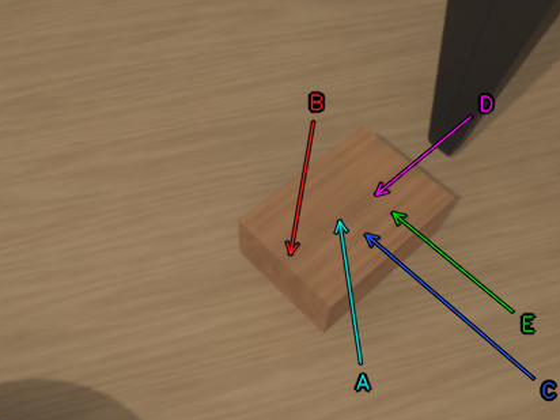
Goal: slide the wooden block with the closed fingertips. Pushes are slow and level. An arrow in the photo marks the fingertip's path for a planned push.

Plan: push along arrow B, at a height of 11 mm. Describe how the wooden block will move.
It slides, and turns counterclockwise by about 25° (seen from above).
